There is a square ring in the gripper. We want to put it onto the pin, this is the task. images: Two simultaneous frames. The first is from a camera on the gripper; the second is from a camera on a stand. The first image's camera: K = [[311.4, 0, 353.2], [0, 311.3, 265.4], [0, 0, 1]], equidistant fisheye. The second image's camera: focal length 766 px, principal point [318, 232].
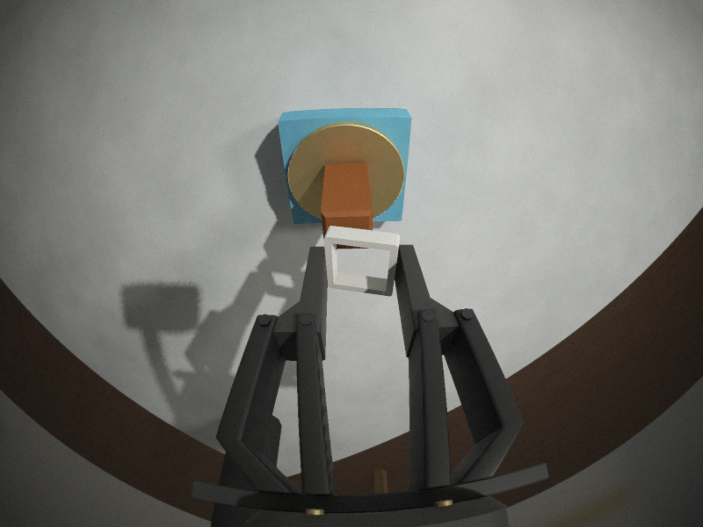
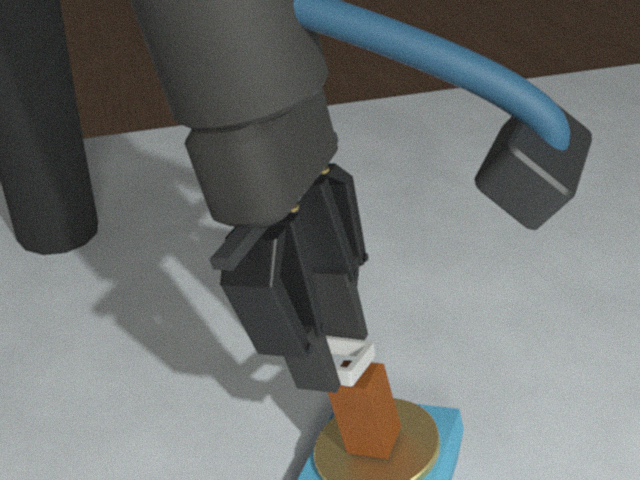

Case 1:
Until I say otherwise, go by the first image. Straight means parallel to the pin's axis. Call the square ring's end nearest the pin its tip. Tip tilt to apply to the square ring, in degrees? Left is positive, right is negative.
+12°

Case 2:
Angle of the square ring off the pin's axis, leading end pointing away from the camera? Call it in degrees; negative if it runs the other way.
3

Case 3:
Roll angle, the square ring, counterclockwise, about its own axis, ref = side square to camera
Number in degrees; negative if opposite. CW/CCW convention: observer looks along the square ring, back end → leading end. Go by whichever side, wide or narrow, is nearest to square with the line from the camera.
9

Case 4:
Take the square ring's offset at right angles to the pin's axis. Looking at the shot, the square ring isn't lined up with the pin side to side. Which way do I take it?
Left

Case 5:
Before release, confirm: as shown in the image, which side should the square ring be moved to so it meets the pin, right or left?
Left

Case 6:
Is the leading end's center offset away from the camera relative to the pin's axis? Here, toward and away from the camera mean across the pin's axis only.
yes

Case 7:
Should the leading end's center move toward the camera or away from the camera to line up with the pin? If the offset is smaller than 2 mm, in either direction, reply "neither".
toward

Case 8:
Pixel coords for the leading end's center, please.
[363, 256]

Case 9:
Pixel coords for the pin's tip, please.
[347, 233]

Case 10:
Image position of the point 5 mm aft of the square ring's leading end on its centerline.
[361, 263]

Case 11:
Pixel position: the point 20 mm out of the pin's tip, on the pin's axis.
[348, 262]

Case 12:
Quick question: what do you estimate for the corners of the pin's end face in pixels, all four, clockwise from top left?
[325, 217], [369, 216], [368, 248], [328, 249]

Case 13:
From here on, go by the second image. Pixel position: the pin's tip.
[354, 373]

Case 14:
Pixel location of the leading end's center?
[336, 366]

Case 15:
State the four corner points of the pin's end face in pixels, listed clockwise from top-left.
[344, 359], [378, 362], [365, 389], [330, 385]

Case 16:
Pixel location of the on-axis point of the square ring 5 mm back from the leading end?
[335, 358]

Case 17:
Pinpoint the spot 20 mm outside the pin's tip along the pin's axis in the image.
[346, 345]

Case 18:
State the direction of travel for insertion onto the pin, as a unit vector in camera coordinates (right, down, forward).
[0.25, 0.84, 0.49]

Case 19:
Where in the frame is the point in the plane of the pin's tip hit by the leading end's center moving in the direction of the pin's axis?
[340, 382]

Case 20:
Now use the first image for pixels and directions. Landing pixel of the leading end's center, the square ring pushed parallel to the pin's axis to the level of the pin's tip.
[362, 241]
